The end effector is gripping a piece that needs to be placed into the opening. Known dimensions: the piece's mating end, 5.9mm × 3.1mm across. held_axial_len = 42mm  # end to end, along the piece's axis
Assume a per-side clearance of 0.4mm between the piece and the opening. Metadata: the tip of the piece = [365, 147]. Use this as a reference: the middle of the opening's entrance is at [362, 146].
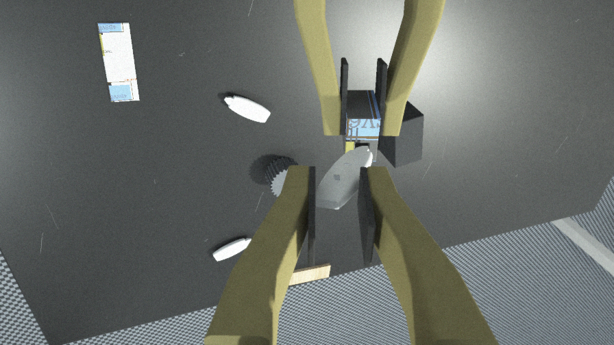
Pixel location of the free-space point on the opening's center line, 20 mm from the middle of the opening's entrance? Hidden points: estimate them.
[365, 170]
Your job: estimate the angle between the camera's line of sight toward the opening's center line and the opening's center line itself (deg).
33°
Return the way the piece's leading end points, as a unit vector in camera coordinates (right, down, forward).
[0.45, -0.55, 0.70]
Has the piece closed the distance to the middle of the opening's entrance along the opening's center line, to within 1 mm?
no
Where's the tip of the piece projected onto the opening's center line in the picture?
[364, 163]
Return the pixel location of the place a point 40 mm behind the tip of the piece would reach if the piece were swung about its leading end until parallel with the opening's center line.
[375, 205]
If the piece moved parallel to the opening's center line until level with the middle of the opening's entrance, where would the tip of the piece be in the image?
[362, 130]
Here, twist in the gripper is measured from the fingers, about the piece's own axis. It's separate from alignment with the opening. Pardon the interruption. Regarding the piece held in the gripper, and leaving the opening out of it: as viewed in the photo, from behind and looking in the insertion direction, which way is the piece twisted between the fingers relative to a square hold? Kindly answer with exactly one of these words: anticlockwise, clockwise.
anticlockwise
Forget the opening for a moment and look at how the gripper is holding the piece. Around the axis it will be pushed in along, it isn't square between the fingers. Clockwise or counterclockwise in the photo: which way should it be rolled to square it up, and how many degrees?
clockwise, 14 degrees
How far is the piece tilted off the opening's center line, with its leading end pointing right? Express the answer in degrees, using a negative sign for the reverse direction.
26
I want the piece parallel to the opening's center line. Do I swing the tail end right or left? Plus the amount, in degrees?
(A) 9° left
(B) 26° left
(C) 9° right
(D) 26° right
D
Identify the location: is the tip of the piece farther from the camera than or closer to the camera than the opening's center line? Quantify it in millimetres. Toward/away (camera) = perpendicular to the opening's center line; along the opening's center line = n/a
closer, 8.7 mm
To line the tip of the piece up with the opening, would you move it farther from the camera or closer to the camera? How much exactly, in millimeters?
farther, 8.7 mm
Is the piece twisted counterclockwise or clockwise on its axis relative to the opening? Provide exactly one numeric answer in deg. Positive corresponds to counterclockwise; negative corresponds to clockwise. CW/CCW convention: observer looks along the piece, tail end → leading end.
13
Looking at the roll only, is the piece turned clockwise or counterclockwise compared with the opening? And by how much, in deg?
counterclockwise, 13°
